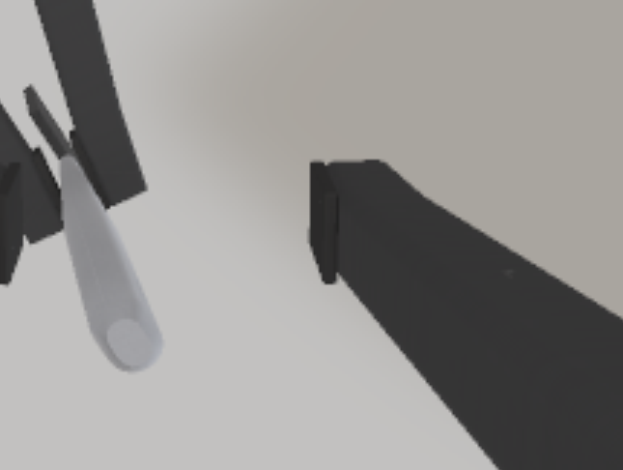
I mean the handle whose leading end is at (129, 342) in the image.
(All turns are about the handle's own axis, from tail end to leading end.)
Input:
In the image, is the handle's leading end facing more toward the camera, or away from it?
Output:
toward
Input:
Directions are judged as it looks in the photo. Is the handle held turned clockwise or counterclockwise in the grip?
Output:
counterclockwise
